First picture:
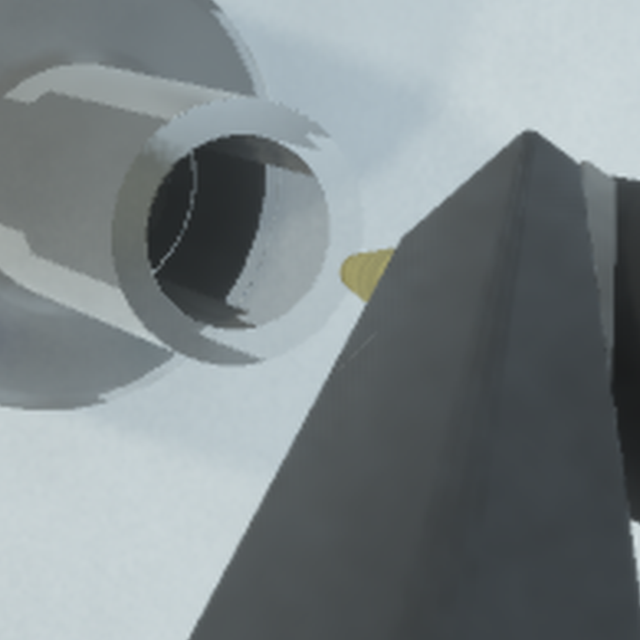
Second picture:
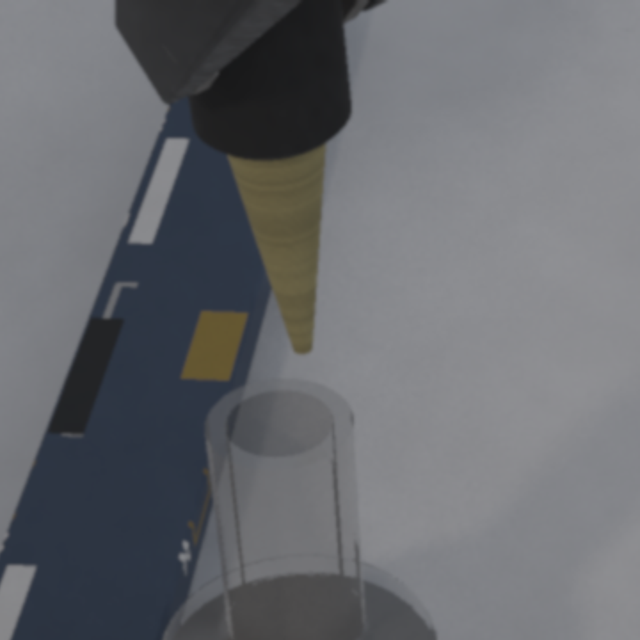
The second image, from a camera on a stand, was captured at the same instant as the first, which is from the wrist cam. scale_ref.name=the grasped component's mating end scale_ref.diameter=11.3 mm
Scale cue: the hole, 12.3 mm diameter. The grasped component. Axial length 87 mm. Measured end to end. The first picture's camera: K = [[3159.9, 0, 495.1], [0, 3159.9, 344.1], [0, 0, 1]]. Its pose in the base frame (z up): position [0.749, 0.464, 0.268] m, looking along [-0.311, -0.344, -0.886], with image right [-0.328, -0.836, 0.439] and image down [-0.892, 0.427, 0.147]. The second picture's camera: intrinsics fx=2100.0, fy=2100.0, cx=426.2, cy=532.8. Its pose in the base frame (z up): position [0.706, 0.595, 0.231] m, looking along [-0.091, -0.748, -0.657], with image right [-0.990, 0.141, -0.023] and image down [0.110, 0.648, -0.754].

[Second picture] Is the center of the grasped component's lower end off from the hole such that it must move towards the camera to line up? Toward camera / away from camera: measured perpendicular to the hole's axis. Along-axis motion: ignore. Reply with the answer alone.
yes
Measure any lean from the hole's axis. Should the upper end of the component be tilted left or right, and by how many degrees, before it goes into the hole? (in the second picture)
Right, 2 degrees
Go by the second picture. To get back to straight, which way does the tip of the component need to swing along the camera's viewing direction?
Toward the camera
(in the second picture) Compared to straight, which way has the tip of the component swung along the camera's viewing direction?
Away from the camera
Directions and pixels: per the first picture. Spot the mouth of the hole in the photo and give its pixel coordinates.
[239, 232]
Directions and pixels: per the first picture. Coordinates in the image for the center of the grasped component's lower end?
[357, 272]
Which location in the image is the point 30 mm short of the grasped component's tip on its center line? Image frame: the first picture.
[565, 327]
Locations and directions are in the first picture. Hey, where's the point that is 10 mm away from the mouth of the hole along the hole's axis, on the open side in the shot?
[301, 251]
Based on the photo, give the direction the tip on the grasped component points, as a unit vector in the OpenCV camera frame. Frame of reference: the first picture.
[-0.40, -0.12, 0.91]
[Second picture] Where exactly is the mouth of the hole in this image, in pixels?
[279, 423]
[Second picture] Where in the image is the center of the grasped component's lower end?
[302, 348]
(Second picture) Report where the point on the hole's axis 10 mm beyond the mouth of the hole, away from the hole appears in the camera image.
[273, 351]
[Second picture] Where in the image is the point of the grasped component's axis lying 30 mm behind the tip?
[272, 117]
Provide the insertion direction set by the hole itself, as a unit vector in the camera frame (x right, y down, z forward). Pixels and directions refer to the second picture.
[0.02, 0.75, 0.66]
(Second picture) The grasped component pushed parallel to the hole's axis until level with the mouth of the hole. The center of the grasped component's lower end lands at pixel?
[306, 399]
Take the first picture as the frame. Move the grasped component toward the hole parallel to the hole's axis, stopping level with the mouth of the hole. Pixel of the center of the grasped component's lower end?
[311, 257]
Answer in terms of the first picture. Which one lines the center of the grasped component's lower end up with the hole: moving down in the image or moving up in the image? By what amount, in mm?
0 mm
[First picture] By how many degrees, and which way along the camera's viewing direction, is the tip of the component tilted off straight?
3° away from the camera
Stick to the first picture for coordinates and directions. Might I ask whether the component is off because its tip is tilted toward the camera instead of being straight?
No
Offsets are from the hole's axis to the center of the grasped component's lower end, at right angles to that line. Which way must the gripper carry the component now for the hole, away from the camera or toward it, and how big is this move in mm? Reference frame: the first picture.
Toward the camera, 5 mm.
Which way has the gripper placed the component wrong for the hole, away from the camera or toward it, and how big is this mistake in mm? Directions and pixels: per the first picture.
Away from the camera, 5 mm.
